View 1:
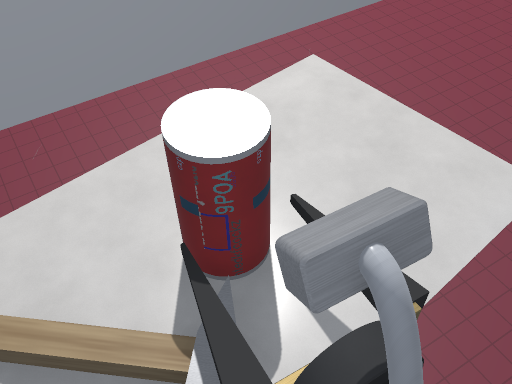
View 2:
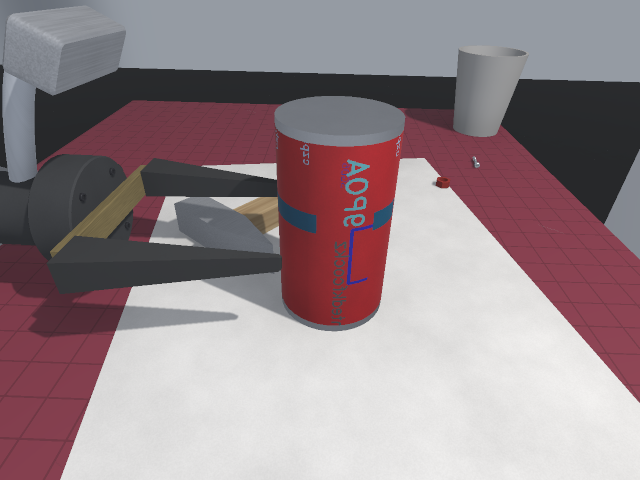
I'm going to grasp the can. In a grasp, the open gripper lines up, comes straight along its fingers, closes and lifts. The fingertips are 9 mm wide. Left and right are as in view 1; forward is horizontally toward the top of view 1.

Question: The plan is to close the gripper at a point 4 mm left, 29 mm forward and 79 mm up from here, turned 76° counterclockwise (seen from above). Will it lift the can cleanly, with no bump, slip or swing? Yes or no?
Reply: No
